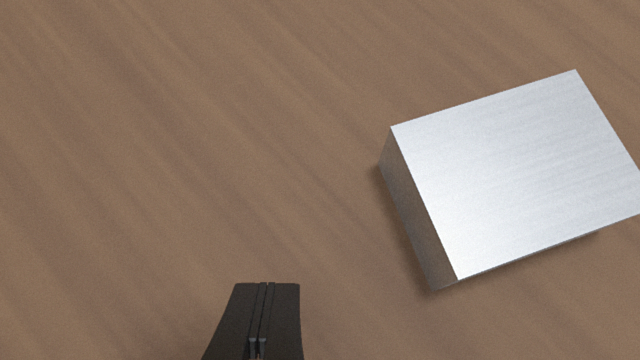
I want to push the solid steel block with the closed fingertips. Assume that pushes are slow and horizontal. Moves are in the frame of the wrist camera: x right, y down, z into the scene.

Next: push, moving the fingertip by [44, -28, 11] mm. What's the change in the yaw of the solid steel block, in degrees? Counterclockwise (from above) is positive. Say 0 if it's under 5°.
-16

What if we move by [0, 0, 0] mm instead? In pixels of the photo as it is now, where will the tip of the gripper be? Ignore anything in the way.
[268, 288]

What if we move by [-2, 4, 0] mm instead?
[260, 308]

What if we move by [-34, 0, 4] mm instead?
[122, 287]

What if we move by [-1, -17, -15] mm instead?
[256, 217]
